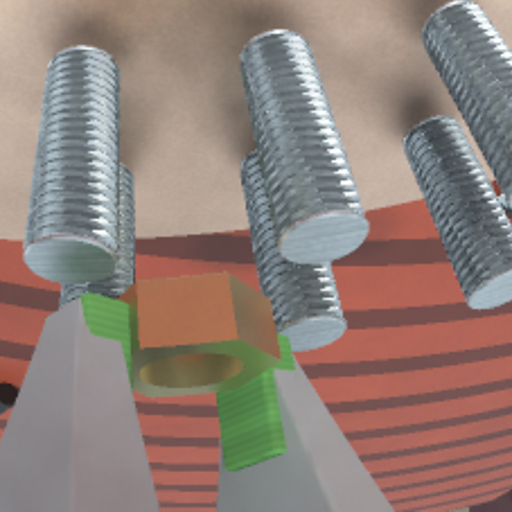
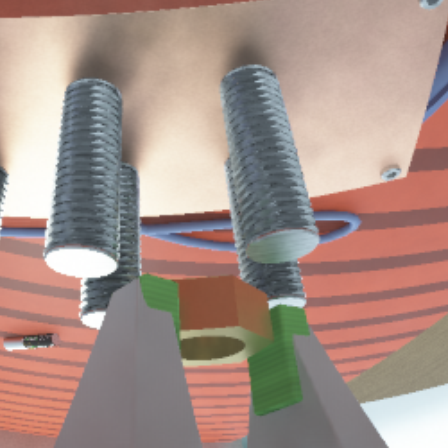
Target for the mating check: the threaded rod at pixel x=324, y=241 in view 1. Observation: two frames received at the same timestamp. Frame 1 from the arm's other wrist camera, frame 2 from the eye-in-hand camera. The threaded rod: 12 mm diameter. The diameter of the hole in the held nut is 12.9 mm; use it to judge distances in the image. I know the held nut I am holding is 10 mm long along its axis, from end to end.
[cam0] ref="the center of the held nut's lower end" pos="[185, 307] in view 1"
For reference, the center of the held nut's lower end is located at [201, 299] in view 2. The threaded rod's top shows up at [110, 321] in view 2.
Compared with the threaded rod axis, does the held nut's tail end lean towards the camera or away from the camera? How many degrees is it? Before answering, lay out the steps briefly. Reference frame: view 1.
Leading end at [185, 307]
10 mm back along its center line: [191, 370]
If it were straight, that would be at [189, 368]
The difference has a component of 1.6 px away from the camera
At about 3.05 px/mm, that's 1.6 / 3.05 = 0.5 mm
Its tail end leans asin(0.5 / 10) = 3° that way, so its leading end points towards the camera
Answer: Away, 3 degrees

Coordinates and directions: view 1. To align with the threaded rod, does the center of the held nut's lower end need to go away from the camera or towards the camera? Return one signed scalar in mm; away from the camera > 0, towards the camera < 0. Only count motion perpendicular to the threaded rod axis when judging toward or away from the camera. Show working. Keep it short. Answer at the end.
View 1: leading end at [185, 307], threaded rod at [324, 241]
View 2: leading end at [201, 299], threaded rod at [110, 321]
Let g be the gap along the axis, d the offset away from view 1's camera, and s the offset to the right in view 1
s ≈ -18.6 mm
In view 1 it looks 5.0 mm out along the axis: 0.84 g + 0.54 d + 0.06 s = 5.0
In view 2 it looks -4.4 mm out along the axis: 0.94 g - 0.33 d + 0.09 s = -4.4
Solving: g = 0.7 mm, d = 10.2 mm
Answer: -10.2

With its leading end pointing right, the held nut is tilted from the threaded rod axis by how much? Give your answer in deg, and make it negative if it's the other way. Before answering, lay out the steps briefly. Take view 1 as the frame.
Leading end at [185, 307]
10 mm back along its center line: [191, 370]
If it were straight, that would be at [189, 368]
The difference has a component of 1.2 px right
At about 8.21 px/mm, that's 1.2 / 8.21 = 0.1 mm
Its tail end leans asin(0.1 / 10) = 1° that way, so its leading end points left
Answer: -1

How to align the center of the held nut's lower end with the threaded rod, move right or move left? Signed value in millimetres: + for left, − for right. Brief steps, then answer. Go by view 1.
Leading end at [185, 307], threaded rod at [324, 241]
Gap along the axis ≈ 0.7 mm
Pushed straight on, it lands at [184, 302]
Its miss has a component of 147.9 px left
Scale that way ≈ 7.96 px/mm
Offset = 147.9 / 7.96 = 18.6 mm
Answer: -18.6
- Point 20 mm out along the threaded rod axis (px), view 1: [358, 374]
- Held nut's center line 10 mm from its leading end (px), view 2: [205, 347]
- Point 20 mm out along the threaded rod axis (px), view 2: [110, 413]
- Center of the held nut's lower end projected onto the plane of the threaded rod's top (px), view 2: [201, 295]
